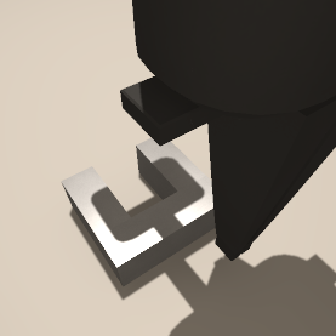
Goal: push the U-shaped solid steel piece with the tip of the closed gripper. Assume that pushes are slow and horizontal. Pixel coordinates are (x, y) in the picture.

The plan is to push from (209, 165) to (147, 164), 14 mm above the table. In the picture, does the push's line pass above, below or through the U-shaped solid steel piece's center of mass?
Above it

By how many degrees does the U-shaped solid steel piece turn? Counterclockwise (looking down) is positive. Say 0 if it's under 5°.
25
